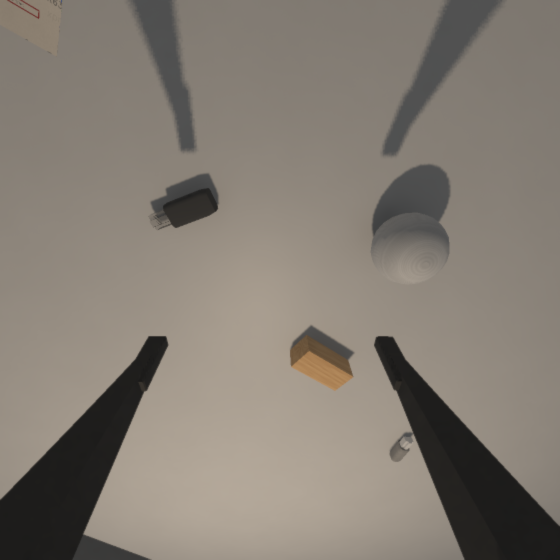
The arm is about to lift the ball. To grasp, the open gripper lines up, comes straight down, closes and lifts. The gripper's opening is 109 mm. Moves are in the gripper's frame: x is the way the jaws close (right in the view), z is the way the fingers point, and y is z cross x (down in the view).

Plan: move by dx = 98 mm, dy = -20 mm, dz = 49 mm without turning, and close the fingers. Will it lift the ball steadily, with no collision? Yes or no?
No

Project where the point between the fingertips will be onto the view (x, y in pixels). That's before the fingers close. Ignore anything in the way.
(422, 265)

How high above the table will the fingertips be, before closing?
52 mm
